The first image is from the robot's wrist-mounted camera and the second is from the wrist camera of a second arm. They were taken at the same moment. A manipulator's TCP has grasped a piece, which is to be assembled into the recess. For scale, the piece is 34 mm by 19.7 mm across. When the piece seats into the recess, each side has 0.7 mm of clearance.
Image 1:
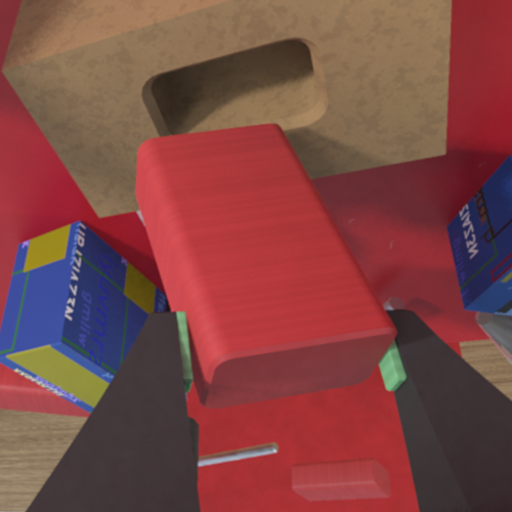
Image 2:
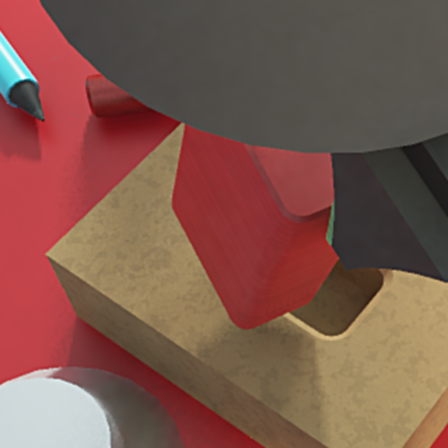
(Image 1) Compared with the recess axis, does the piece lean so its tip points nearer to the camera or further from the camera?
further
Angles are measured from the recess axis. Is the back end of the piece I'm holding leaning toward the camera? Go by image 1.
Yes.
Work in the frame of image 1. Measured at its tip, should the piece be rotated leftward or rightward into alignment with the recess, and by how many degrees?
Rightward, 17°
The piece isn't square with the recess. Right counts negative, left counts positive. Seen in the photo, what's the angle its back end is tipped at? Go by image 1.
-17°
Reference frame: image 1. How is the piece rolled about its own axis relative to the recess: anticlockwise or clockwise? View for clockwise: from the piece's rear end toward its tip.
clockwise
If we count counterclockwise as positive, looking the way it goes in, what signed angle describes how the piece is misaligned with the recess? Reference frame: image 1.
-23°
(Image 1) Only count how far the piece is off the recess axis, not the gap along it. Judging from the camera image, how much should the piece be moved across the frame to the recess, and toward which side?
6 mm toward the right
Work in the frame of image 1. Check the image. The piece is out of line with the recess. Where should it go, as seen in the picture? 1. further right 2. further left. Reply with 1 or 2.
1
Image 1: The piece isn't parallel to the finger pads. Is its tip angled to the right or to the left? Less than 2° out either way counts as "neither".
left
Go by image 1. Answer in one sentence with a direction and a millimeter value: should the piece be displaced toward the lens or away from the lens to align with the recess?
It should be displaced 10 mm toward the lens.
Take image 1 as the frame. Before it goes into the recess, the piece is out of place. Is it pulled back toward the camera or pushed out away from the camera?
Pushed out
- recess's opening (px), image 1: (233, 100)
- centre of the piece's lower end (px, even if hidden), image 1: (206, 162)
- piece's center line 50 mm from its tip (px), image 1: (280, 335)
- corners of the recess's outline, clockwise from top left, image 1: (144, 84), (308, 41), (321, 116), (173, 148)
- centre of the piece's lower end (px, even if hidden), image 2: (242, 248)
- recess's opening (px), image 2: (300, 264)
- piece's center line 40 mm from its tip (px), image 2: (275, 164)
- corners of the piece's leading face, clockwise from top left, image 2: (169, 198), (245, 169), (314, 297), (239, 331)
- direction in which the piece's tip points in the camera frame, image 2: [-0.26, 0.26, 0.93]
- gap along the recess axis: 9 mm
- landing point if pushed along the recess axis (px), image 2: (246, 271)
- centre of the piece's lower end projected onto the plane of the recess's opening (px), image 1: (207, 134)
